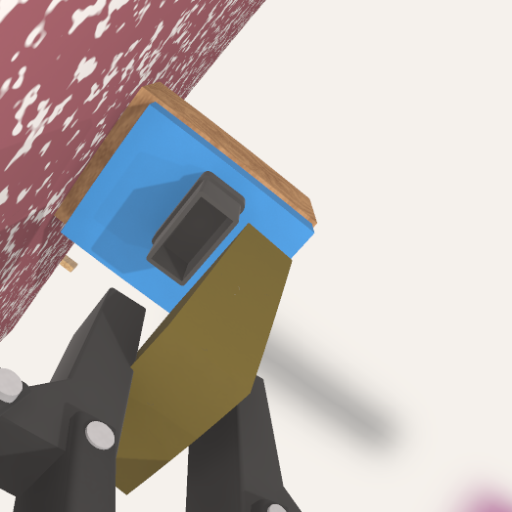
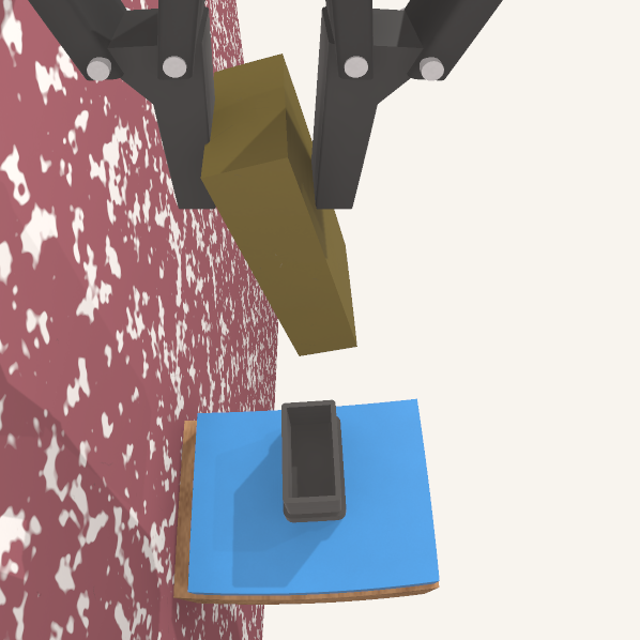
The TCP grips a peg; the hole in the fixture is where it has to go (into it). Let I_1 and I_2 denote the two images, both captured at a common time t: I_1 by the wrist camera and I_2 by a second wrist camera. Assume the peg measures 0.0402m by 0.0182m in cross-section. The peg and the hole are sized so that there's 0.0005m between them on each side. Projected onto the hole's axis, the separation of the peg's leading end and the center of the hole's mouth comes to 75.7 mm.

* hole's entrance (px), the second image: [310, 450]
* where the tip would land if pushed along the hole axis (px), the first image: [240, 213]
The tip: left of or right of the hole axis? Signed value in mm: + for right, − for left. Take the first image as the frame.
19.5
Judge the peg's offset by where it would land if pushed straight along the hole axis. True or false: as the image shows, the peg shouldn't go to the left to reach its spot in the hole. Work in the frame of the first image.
False
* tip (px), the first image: [230, 285]
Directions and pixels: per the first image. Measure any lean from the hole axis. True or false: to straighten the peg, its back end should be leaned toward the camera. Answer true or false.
false
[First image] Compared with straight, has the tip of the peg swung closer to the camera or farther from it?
farther
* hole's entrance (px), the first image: [191, 240]
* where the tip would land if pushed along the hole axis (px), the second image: [330, 393]
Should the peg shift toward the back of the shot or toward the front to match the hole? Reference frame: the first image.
Toward the back
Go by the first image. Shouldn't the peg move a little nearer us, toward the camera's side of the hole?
No
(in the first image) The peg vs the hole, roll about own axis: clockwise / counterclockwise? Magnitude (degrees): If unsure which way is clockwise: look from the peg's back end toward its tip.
0.0°
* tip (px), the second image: [323, 297]
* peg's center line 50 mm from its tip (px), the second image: [281, 193]
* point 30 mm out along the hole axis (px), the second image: [305, 425]
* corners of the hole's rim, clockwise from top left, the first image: [201, 196], [233, 221], [181, 281], [151, 258]
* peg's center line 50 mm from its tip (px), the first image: [187, 355]
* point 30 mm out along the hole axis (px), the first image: [181, 265]
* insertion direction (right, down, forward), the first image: [0.13, -0.33, 0.94]
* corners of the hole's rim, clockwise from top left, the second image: [286, 407], [330, 404], [335, 495], [288, 497]
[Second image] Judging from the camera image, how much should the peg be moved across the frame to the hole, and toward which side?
11.1 mm toward the left
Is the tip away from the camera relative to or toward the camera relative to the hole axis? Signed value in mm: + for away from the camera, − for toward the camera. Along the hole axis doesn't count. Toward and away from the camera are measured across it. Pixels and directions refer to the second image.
25.4
